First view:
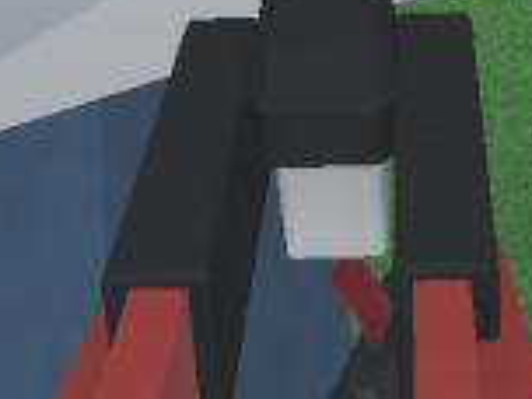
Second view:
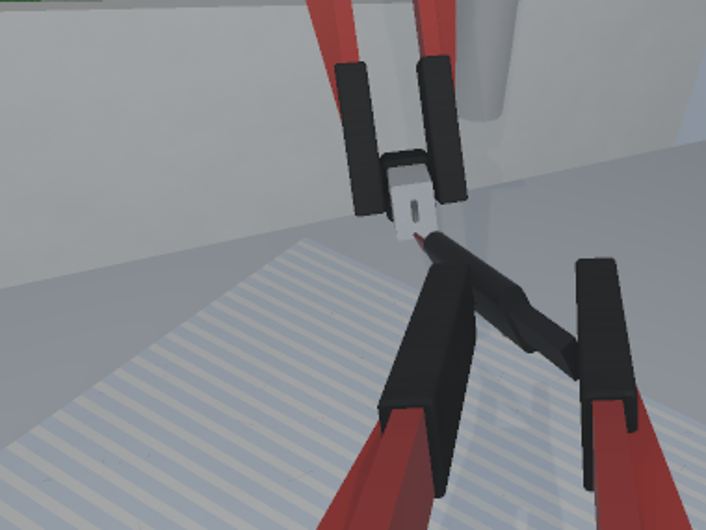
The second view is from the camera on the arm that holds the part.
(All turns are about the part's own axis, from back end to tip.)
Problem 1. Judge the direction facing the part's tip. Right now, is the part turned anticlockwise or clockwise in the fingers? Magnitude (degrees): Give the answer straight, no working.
clockwise, 22°
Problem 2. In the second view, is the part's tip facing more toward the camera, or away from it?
away
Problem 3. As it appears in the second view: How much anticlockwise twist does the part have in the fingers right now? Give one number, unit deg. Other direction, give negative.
22
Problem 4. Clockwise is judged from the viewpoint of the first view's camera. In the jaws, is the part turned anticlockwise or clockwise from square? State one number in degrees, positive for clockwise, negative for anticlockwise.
22
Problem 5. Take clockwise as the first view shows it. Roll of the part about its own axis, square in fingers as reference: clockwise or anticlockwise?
clockwise
